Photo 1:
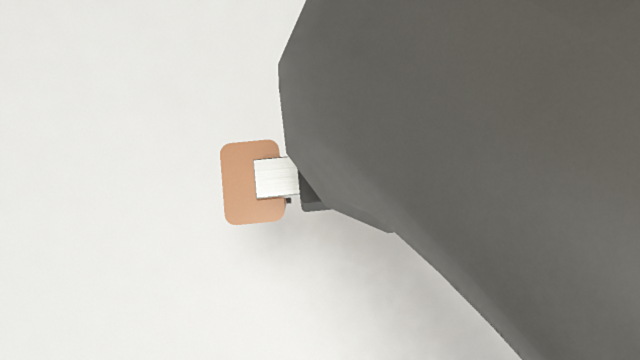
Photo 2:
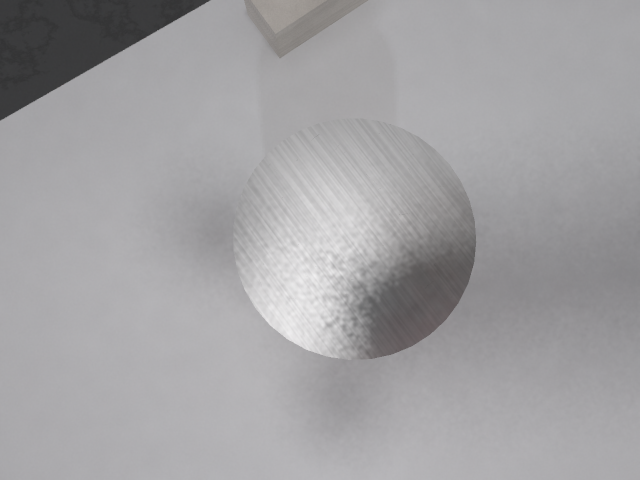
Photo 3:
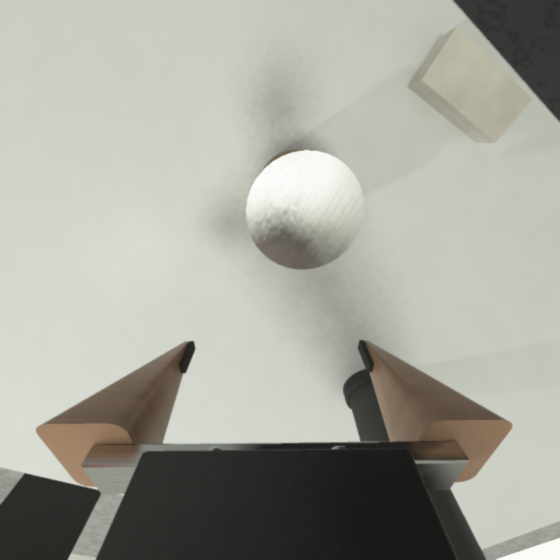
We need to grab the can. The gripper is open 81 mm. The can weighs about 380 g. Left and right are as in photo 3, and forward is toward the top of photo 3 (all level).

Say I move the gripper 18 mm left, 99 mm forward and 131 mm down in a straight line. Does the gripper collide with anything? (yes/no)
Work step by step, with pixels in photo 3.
Path of the gripper's tip: (276, 344) to (252, 129)
Height above the table: 173 mm to 42 mm
After 79 mm, a finger hits the can at (329, 221).
Answer: yes
